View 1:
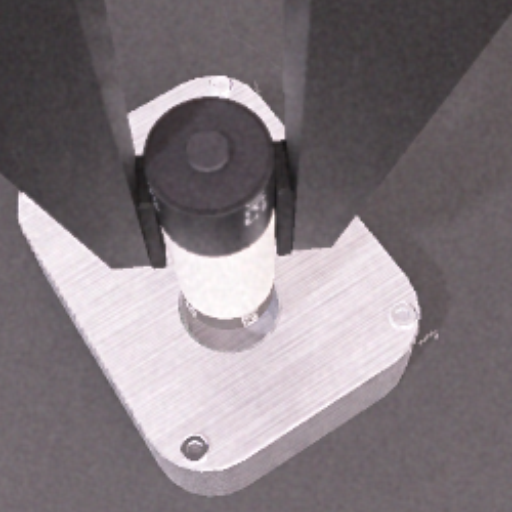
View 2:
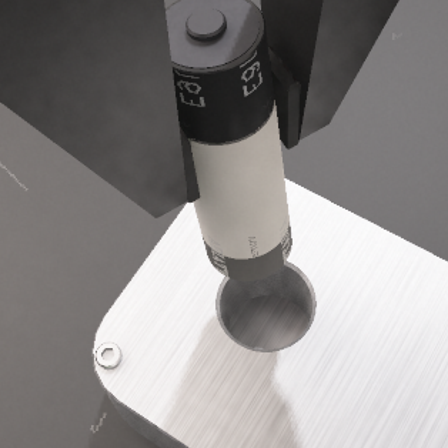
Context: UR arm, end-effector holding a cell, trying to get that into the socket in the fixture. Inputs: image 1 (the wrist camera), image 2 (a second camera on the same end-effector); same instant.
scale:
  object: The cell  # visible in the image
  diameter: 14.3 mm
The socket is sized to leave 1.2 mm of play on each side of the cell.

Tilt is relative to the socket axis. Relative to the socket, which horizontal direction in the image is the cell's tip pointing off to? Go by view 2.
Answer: Right
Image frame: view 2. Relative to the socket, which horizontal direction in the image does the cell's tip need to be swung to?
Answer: Left
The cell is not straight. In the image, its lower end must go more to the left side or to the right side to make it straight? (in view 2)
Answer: left
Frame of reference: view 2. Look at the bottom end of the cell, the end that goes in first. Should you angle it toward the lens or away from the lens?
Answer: away
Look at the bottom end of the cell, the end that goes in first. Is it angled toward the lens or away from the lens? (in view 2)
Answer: toward
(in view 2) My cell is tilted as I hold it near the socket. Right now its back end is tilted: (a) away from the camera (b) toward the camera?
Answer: a
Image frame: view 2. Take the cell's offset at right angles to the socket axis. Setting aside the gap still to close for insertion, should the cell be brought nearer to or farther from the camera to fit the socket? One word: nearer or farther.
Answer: nearer
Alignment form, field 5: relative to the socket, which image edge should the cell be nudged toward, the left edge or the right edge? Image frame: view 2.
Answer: Right edge
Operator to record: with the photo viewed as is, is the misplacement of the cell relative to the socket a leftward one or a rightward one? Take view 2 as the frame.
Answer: Leftward
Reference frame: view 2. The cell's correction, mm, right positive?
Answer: 2 mm
